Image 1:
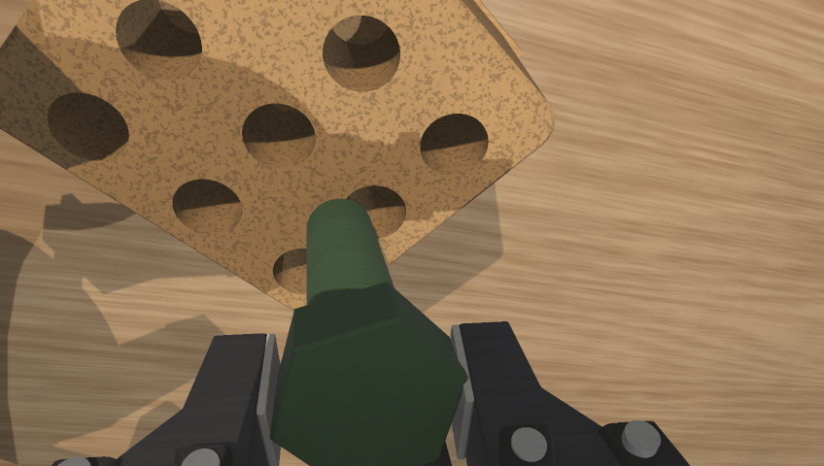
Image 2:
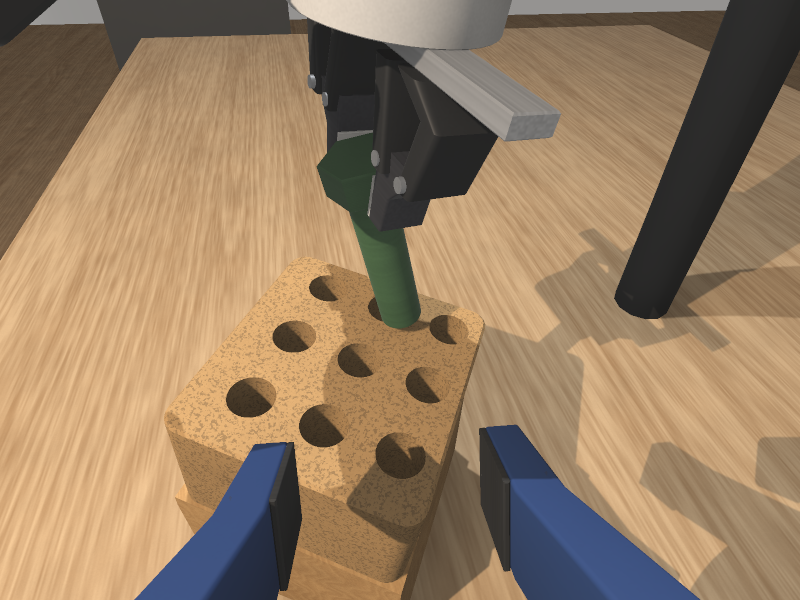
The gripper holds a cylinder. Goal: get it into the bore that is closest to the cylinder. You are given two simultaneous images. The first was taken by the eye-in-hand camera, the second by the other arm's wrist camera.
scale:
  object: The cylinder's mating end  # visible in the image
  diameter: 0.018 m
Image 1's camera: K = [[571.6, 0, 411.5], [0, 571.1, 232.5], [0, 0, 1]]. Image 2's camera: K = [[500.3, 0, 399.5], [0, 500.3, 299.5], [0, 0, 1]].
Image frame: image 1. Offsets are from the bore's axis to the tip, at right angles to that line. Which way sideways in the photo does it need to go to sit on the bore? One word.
right
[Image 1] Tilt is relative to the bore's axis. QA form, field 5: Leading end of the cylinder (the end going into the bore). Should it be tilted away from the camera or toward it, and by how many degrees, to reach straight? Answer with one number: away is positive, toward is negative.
-17°
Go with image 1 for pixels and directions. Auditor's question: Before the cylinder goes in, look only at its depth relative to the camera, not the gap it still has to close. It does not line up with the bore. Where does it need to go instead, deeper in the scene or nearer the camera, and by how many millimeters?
Nearer the camera, 2.0 mm
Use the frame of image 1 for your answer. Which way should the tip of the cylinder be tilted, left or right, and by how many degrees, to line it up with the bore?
Right, 4 degrees
